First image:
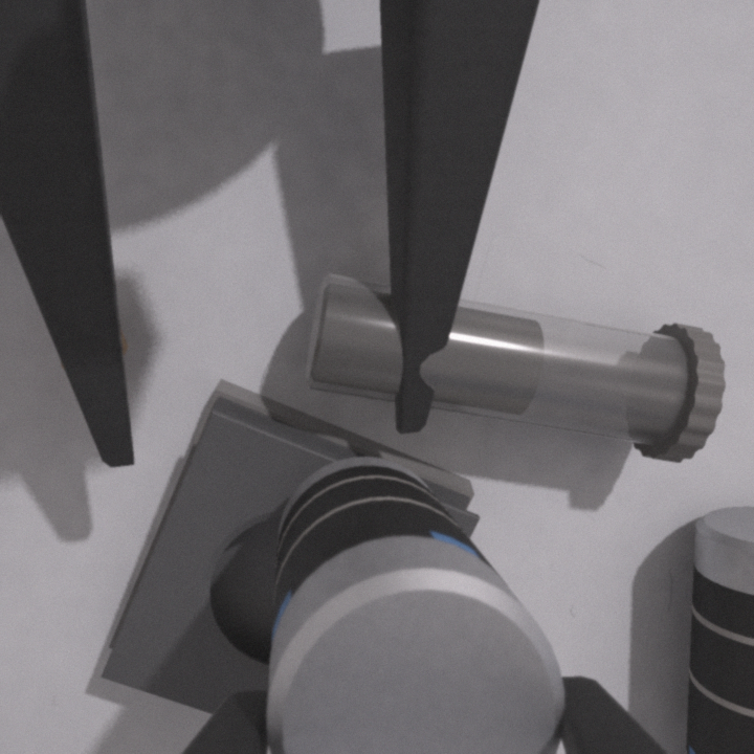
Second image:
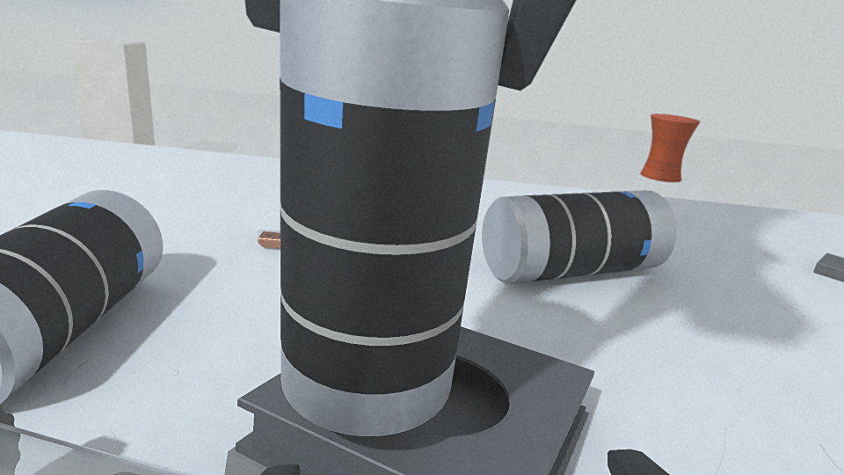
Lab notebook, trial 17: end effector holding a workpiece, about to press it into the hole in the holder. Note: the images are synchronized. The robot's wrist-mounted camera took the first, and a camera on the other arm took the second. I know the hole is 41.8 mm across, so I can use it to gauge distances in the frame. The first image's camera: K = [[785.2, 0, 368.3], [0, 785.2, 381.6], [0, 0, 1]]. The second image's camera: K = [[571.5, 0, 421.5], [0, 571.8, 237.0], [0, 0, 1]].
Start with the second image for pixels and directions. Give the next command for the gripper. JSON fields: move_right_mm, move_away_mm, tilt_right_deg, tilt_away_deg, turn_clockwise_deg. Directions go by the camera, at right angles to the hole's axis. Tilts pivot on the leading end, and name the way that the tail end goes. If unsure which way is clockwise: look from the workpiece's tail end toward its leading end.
{"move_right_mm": 16.2, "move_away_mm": 19.1, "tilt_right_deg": 1, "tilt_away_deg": 8, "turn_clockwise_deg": 0}
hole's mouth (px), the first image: [294, 595]
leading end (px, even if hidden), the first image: [361, 537]
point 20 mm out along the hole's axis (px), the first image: [293, 639]
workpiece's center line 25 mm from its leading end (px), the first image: [372, 572]
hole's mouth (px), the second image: [432, 383]
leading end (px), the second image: [367, 381]
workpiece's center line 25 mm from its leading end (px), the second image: [374, 287]
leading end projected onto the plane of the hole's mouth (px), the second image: [362, 416]
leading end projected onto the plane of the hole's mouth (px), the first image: [359, 521]

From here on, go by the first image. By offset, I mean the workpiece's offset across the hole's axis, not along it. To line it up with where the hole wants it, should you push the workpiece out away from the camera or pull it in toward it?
Push out

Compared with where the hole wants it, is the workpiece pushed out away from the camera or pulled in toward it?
Pulled in
